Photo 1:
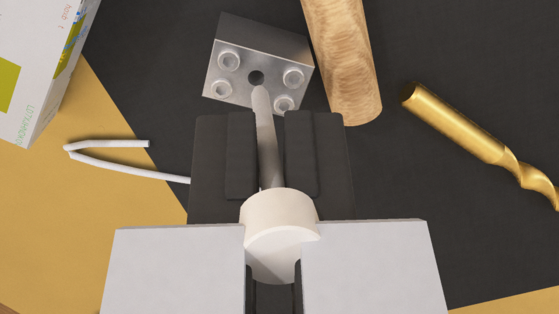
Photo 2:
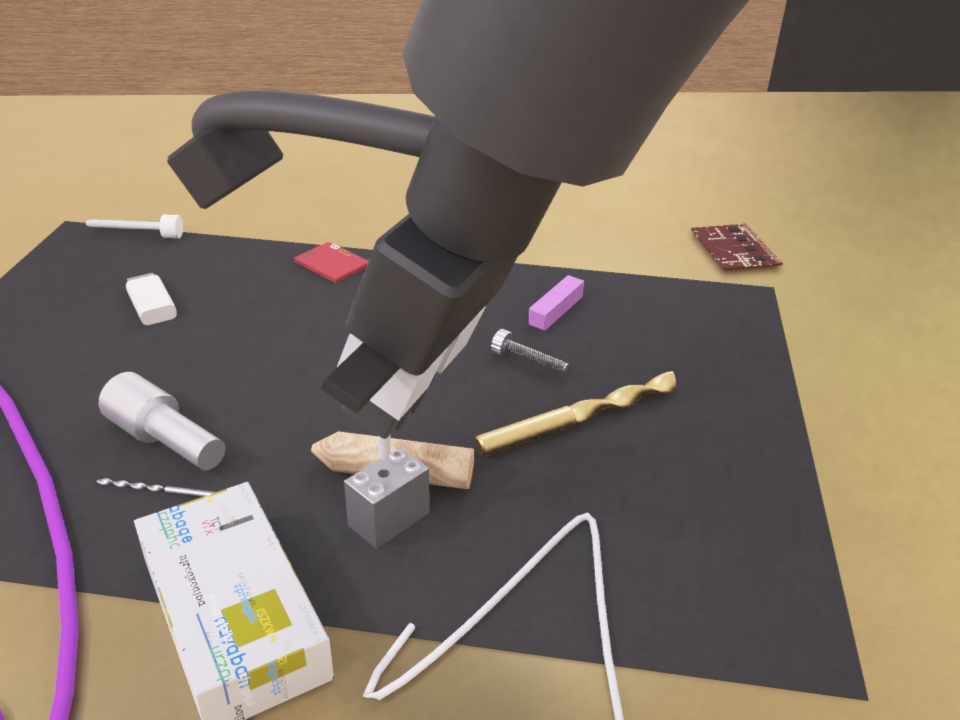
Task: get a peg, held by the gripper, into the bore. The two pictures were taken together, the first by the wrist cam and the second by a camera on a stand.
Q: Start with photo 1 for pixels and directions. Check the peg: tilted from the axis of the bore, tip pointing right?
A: No
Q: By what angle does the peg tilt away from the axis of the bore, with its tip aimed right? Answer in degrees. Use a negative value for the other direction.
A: -4
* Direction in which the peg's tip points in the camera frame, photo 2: [-0.07, 0.83, 0.55]
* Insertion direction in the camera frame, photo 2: [-0.02, 0.81, 0.59]
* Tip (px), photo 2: [384, 457]
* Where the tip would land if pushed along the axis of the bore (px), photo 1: [259, 78]
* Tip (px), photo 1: [259, 90]
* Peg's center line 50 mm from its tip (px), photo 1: [275, 206]
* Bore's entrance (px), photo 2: [383, 473]
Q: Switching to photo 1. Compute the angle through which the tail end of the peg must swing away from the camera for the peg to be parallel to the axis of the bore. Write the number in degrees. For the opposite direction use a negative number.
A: -1
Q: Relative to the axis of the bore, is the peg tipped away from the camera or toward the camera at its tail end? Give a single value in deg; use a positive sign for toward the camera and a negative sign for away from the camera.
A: -1
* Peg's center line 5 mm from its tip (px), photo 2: [384, 448]
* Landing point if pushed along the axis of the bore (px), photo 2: [384, 472]
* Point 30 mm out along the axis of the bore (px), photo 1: [256, 128]
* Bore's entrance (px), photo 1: [256, 78]
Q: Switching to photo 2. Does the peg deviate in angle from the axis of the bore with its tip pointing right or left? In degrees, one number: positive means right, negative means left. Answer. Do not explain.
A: -3
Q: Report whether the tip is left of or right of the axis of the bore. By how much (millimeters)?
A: Right, 0.5 mm
